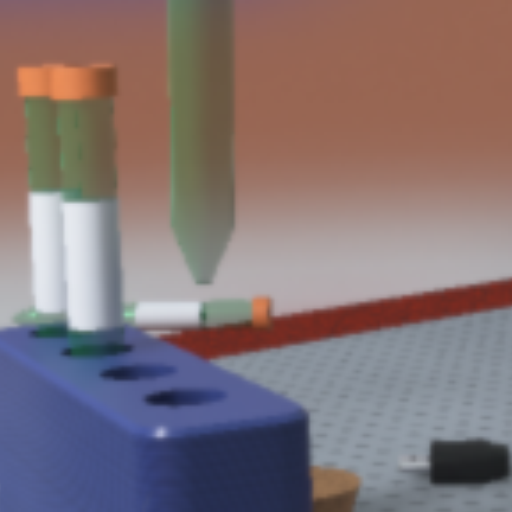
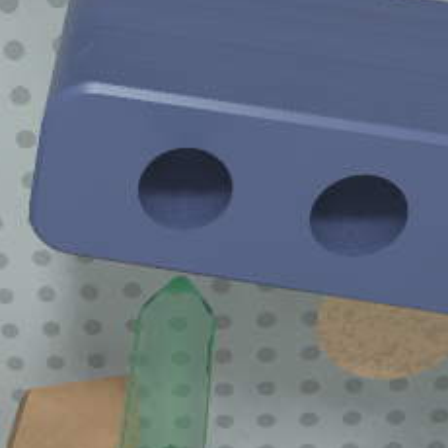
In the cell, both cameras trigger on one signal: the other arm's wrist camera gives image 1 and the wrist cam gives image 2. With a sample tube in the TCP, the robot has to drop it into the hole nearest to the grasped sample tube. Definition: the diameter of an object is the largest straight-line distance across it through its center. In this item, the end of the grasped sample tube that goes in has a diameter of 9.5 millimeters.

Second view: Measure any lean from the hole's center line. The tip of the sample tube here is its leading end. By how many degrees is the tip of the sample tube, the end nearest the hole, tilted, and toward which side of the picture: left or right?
2° to the right
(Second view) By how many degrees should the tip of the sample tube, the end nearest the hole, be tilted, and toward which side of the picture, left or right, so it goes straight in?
2° to the left
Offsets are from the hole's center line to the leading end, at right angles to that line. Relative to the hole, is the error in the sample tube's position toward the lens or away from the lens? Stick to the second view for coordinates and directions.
Away from the lens
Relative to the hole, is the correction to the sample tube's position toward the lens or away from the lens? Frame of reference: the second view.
Toward the lens
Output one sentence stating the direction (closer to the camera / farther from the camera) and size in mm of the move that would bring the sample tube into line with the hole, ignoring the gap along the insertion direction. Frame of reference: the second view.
Move it 4 mm closer to the camera.
